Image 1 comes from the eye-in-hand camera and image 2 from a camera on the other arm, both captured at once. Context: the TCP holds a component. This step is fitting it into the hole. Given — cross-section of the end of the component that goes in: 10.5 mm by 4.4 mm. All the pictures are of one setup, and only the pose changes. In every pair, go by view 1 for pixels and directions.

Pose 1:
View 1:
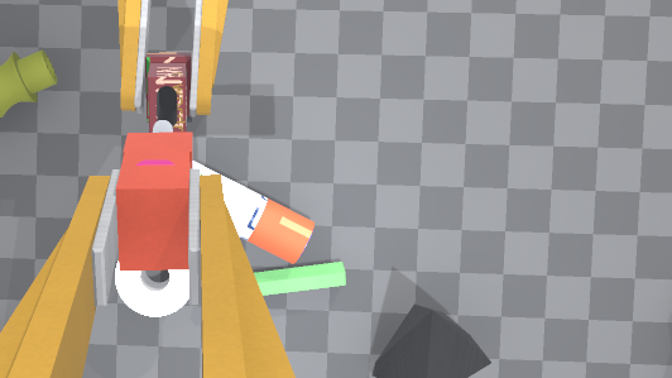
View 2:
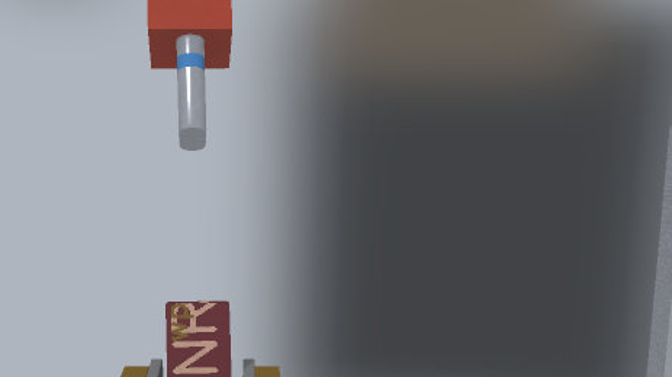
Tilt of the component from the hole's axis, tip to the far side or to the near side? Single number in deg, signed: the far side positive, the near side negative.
0
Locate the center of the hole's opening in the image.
[166, 107]

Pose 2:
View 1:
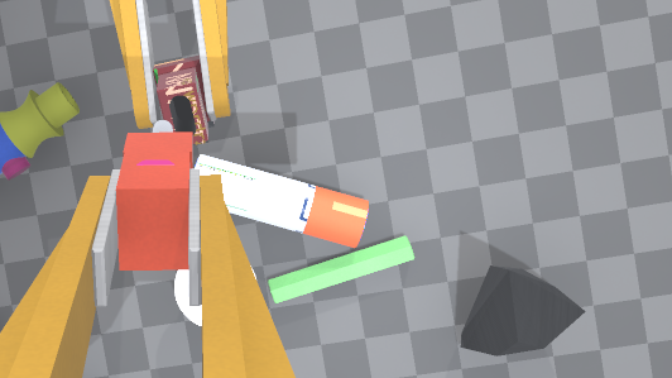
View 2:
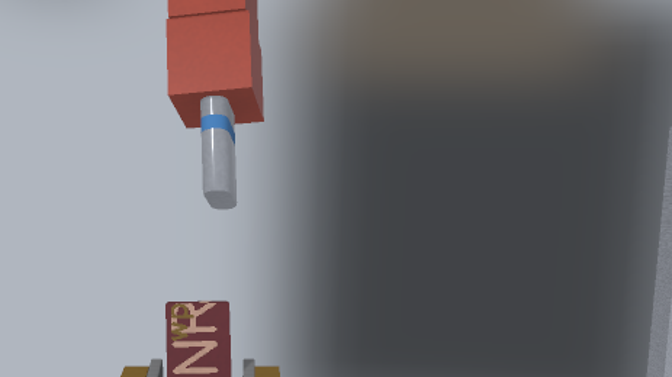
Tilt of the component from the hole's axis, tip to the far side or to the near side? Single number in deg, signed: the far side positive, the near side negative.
0
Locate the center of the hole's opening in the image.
[182, 117]

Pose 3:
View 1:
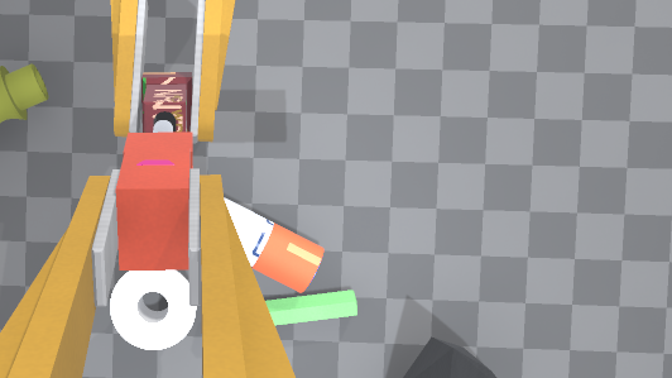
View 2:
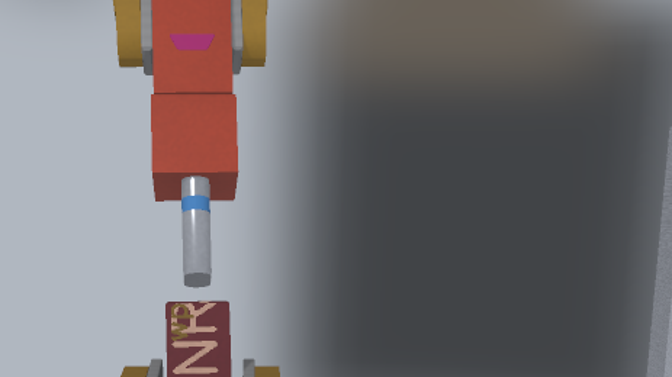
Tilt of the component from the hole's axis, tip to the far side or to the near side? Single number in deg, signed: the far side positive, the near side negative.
0
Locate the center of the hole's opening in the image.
[165, 134]

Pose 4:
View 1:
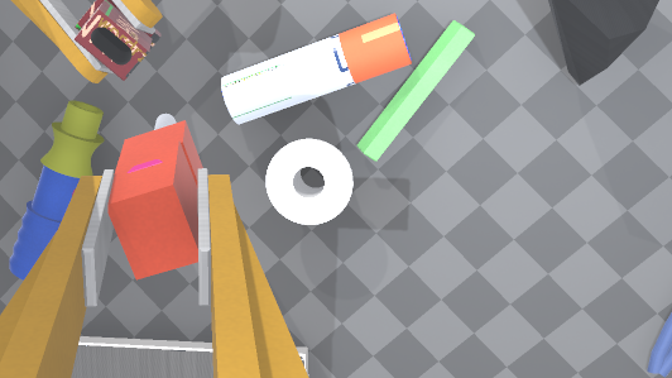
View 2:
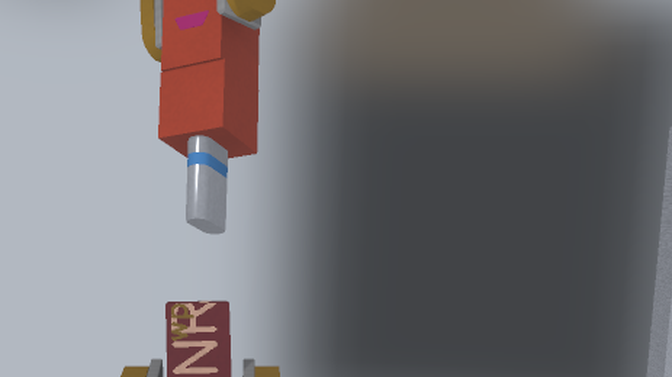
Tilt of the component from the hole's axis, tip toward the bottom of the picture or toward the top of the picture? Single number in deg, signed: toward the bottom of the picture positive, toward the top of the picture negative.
-3
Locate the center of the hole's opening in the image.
[111, 46]

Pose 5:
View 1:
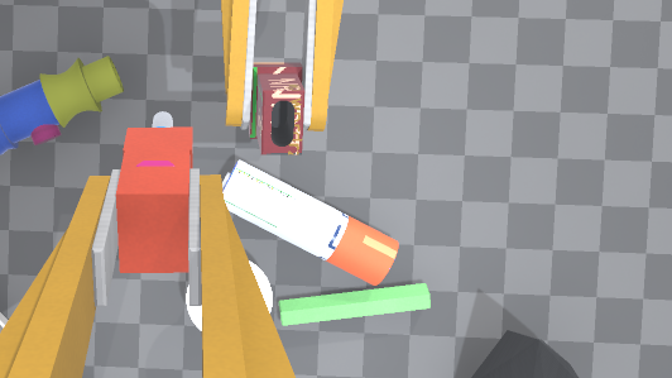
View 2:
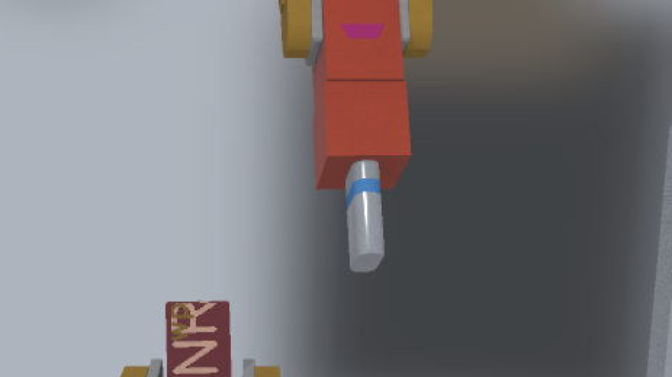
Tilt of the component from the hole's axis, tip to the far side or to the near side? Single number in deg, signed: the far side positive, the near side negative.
-3
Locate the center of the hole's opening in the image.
[282, 123]

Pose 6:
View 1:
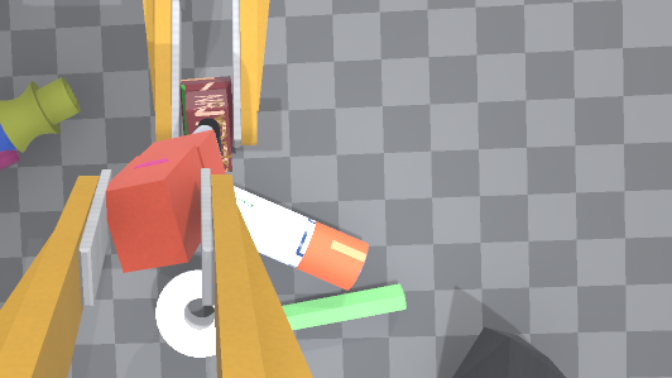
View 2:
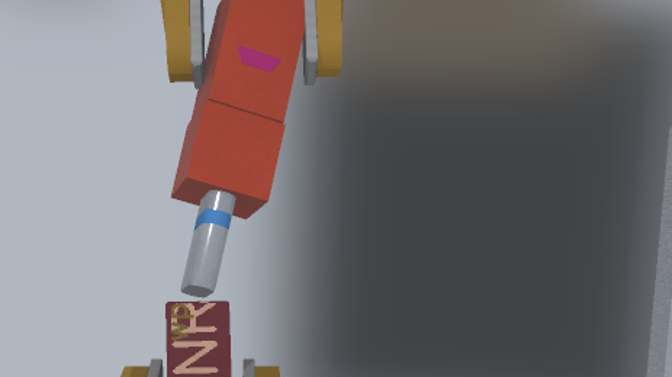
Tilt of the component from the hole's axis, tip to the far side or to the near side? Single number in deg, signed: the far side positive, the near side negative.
2
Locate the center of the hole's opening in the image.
[209, 141]
